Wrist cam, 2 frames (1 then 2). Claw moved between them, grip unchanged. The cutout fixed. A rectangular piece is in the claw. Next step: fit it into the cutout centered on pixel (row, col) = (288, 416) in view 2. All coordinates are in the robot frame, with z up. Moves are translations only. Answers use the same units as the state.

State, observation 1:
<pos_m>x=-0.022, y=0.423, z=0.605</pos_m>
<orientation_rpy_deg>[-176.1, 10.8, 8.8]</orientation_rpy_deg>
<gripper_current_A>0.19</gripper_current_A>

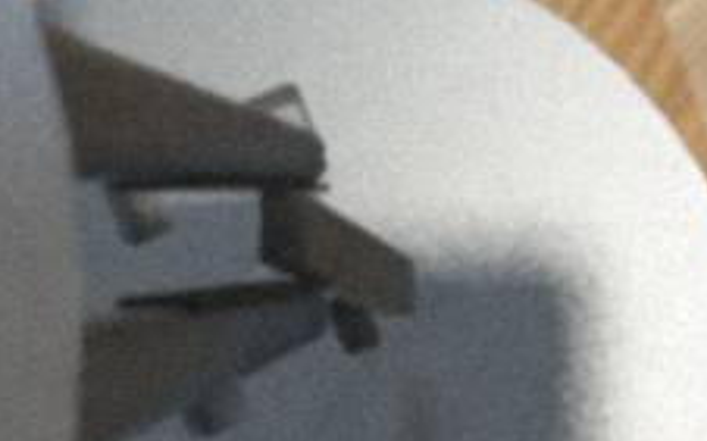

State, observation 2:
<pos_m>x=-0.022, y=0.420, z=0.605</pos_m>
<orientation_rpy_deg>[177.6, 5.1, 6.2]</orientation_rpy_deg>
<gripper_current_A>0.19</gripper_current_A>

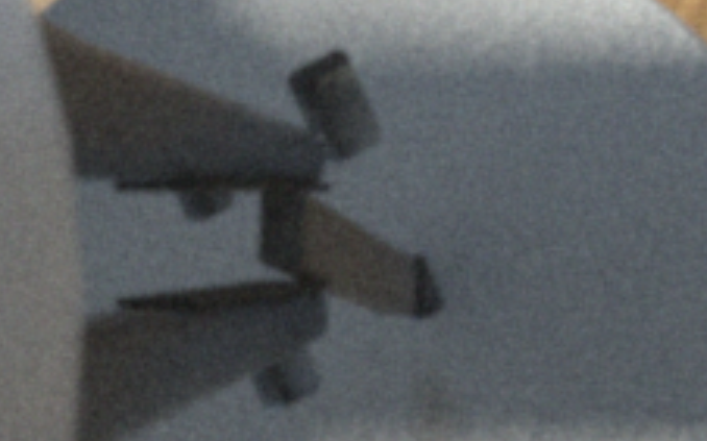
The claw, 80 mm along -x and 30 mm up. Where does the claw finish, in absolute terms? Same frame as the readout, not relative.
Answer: x=-0.102, y=0.420, z=0.635
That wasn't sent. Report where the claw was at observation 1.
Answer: x=-0.022, y=0.423, z=0.605
